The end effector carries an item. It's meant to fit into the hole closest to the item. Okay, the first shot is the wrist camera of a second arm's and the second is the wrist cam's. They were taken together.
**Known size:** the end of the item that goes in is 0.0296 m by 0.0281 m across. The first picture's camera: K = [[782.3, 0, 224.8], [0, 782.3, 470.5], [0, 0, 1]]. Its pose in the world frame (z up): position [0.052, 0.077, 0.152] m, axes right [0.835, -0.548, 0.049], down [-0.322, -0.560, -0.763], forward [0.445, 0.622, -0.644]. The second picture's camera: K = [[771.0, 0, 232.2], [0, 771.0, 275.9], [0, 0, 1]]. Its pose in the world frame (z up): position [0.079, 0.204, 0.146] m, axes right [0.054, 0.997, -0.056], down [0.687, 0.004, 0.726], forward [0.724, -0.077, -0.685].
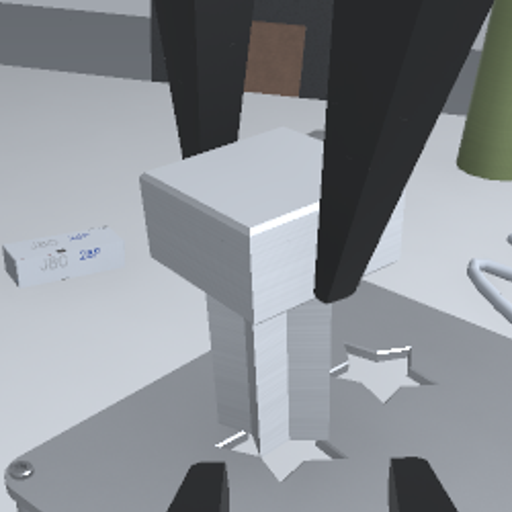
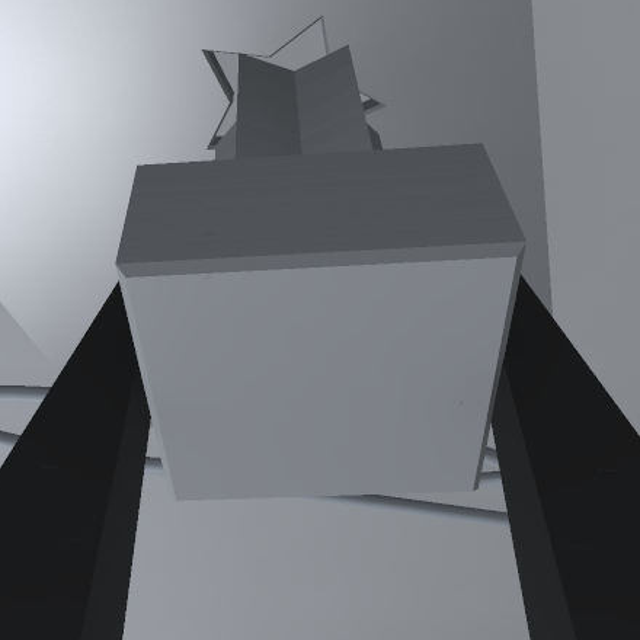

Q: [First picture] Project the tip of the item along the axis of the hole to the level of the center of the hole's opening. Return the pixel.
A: (275, 435)
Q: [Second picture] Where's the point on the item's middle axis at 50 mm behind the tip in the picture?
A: (312, 303)
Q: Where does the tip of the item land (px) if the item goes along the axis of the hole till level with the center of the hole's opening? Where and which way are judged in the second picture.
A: (295, 100)
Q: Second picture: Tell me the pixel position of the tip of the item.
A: (296, 116)
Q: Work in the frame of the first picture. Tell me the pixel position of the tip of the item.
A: (277, 420)
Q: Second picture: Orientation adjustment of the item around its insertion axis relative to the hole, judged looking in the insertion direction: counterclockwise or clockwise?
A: counterclockwise
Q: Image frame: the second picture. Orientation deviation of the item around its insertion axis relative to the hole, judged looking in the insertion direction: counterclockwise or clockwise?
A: clockwise
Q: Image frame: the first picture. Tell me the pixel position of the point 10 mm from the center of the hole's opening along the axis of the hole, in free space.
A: (286, 408)
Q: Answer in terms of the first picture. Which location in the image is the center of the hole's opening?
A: (282, 438)
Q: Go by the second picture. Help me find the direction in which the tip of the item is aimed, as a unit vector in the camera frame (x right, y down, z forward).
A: [0.02, -0.64, 0.77]
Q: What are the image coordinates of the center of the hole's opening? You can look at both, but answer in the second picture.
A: (285, 103)
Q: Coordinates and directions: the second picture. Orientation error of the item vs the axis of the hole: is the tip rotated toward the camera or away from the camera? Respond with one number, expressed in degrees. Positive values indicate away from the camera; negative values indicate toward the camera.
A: 7
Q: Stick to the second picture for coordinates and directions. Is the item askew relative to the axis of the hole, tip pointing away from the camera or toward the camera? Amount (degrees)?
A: Away, 7°
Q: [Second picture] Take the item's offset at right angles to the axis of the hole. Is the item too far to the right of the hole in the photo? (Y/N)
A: Y
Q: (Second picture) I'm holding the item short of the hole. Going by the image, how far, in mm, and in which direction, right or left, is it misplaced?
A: 2.0 mm, right
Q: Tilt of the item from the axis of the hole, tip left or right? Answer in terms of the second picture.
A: Left
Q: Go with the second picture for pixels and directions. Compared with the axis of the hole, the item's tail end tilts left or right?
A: Right
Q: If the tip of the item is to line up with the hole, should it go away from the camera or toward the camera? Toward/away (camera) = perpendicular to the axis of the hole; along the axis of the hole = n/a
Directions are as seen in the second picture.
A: Away
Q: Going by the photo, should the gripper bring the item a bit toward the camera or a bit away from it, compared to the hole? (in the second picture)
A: A bit away from the camera, 0.8 mm.
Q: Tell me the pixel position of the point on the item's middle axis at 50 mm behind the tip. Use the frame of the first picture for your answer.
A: (271, 242)
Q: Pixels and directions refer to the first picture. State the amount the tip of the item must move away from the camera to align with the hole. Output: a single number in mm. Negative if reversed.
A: -1.0
